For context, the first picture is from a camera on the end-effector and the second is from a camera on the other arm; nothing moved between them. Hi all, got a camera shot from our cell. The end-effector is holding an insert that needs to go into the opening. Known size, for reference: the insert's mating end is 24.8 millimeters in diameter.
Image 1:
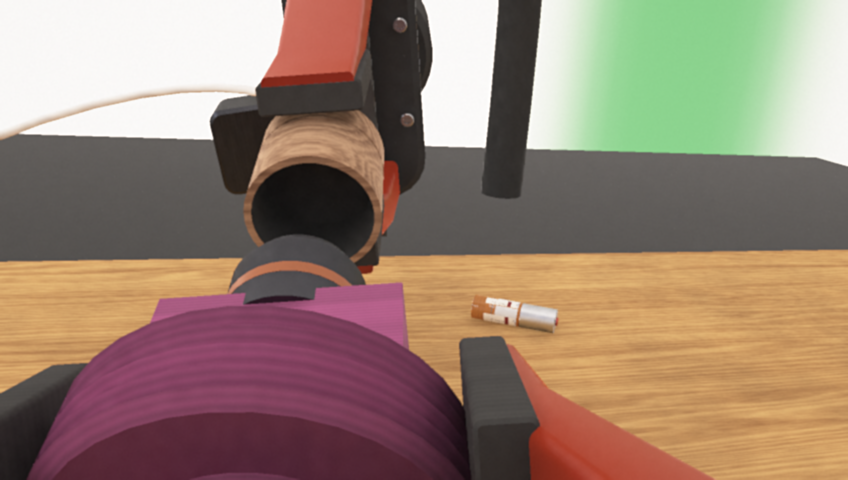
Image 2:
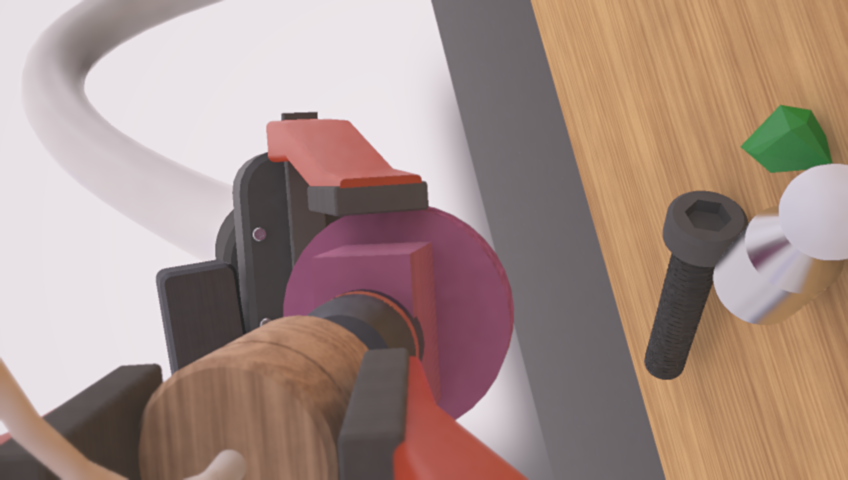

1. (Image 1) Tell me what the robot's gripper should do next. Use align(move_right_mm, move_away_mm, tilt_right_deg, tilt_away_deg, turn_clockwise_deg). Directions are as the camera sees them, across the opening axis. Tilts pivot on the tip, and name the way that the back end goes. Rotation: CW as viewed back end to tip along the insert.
align(0.1, 0.0, 0, 0, 0)
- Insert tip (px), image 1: (301, 279)
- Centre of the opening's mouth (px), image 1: (313, 216)
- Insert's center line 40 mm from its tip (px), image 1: (274, 447)
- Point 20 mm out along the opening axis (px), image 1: (303, 274)
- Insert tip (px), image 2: (342, 366)
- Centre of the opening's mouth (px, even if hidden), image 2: (304, 400)
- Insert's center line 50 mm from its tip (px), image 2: (399, 316)
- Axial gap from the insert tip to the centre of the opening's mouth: 22 mm
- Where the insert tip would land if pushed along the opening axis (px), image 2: (304, 399)
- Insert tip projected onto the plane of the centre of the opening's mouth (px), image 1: (312, 216)
